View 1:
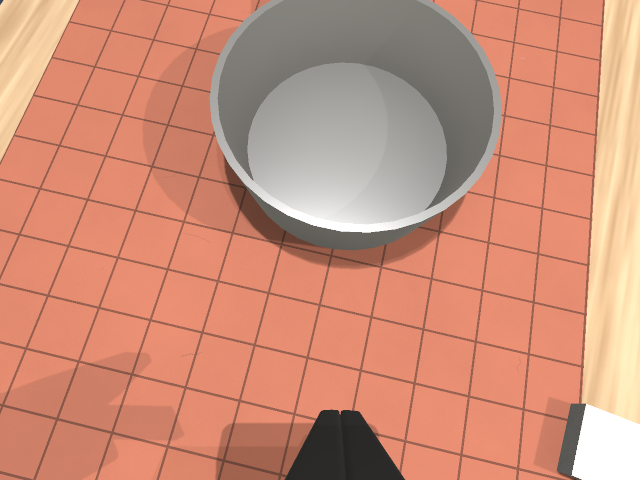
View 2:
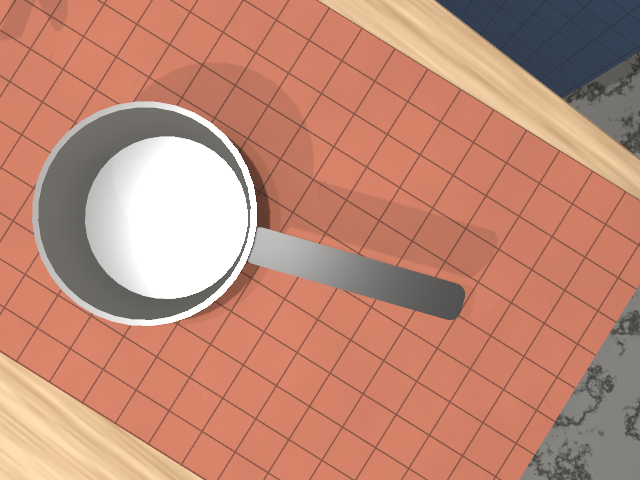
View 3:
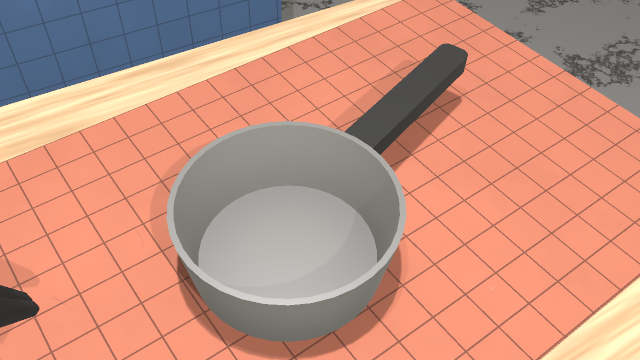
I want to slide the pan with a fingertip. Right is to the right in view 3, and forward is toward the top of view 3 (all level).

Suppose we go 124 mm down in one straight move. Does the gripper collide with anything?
Yes.
